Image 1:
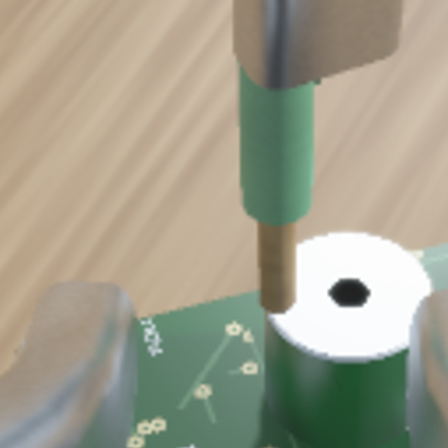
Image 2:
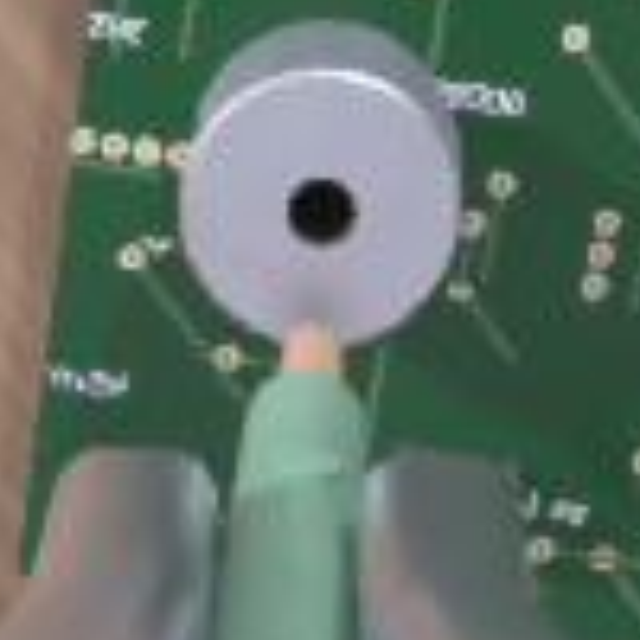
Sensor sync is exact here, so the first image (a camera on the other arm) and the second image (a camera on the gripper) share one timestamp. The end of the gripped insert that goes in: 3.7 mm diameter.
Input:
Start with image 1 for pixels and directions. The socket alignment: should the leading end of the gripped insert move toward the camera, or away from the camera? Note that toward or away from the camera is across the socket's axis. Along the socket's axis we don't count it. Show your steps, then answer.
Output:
Image 1: tip at [277, 302], socket at [349, 293]
Image 2: tip at [312, 349], socket at [321, 212]
Let g be the gap along the axis, d the offset away from image 1's camera, and s the offset to the right in image 1
s ≈ -7.2 mm
In image 1 it looks -1.3 mm out along the axis: 0.66 g + 0.75 d + 0.02 s = -1.3
In image 2 it looks -0.2 mm across the axis (right is positive): -0.89 d + 0.45 s = -0.2
Solving: g = 2.1 mm, d = -3.4 mm
So: Away

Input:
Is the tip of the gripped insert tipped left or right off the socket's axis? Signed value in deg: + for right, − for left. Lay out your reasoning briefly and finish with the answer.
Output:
Tip at [277, 302]
20 mm back along its center line: [276, 157]
If it were straight, that would be at [278, 159]
The difference has a component of 1.7 px left
At about 10.97 px/mm, that's 1.7 / 10.97 = 0.2 mm
Its back end leans asin(0.2 / 20) = 1° that way, so its tip points right
So: 1

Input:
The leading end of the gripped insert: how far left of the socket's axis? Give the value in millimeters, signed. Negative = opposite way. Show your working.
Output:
Tip at [277, 302], socket at [349, 293]
Gap along the axis ≈ 2.2 mm
Pushed straight in, it lands at [277, 316]
Its miss has a component of 71.4 px left
Scale that way ≈ 9.87 px/mm
Offset = 71.4 / 9.87 = 7.2 mm
So: 7.2

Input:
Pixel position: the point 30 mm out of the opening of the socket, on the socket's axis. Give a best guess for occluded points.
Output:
[361, 71]

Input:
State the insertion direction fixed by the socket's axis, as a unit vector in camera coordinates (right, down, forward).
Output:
[0.01, 0.63, 0.78]

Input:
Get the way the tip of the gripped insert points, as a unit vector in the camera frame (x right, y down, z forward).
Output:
[0.02, 0.64, 0.77]

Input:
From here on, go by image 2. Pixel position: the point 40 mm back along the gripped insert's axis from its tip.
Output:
[288, 596]

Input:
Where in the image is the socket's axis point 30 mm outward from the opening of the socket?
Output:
[315, 360]

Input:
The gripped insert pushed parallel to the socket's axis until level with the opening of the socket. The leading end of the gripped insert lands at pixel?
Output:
[313, 339]

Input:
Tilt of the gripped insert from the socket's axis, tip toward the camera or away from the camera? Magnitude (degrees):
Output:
0 degrees
